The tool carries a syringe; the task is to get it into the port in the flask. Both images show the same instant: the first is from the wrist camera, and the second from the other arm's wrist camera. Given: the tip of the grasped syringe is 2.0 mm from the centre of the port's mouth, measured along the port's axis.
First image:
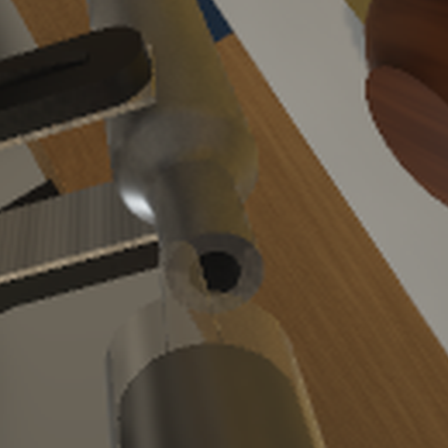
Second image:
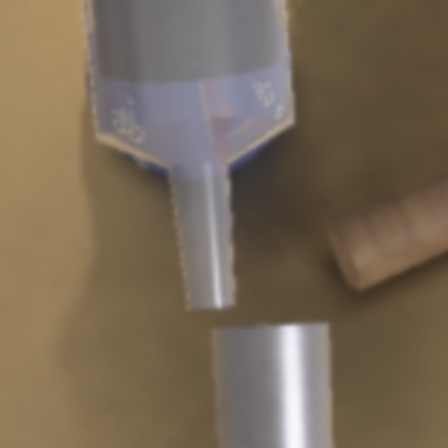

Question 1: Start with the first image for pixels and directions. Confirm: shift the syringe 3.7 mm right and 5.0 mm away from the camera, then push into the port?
Not yet. Tilt the syringe's back end 2.2 deg away from the camera, pivoting on its tip. Then make that move, and push it straight in.
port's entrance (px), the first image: [215, 273]
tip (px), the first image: [177, 257]
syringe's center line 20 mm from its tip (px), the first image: [206, 408]
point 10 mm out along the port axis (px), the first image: [234, 342]
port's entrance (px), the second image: [270, 325]
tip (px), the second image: [211, 307]
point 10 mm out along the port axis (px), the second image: [266, 217]
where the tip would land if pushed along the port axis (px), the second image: [212, 328]
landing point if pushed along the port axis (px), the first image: [174, 245]

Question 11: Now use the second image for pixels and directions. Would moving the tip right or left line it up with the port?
right

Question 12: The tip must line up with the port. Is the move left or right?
right
